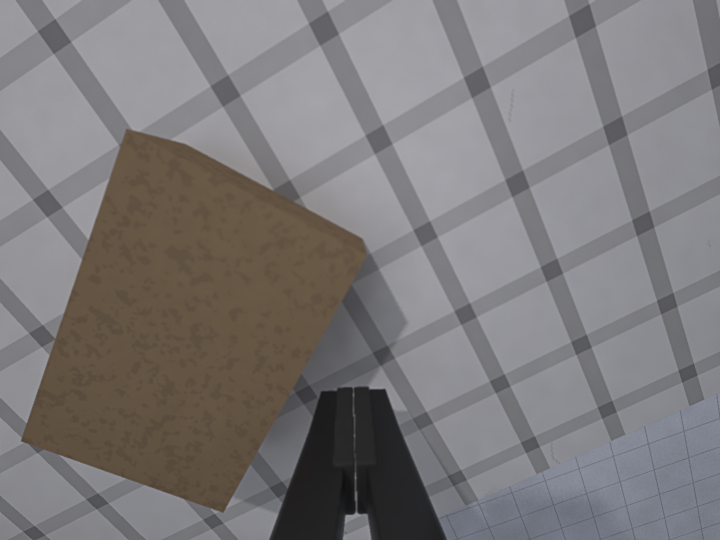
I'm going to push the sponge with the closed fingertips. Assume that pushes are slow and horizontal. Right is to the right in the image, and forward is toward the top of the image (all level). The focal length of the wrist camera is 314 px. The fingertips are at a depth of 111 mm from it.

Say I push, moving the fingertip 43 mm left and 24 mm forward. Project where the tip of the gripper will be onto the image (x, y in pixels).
(221, 347)

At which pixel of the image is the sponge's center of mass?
(204, 332)

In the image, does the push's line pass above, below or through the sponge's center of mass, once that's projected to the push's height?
Through it

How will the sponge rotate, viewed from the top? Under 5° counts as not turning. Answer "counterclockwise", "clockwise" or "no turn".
no turn
